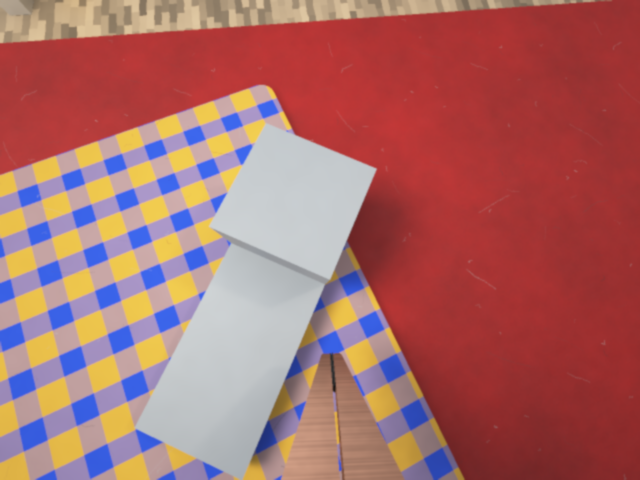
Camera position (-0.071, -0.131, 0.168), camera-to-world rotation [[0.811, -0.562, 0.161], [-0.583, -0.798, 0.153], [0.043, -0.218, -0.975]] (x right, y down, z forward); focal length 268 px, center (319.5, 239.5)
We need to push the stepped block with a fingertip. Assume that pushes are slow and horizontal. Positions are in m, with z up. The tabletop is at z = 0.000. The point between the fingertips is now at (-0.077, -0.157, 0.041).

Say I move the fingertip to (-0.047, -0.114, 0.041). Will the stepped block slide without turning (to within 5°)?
No.

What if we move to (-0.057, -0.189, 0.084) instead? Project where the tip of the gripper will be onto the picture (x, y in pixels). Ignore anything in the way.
(466, 440)

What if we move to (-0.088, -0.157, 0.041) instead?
(311, 371)
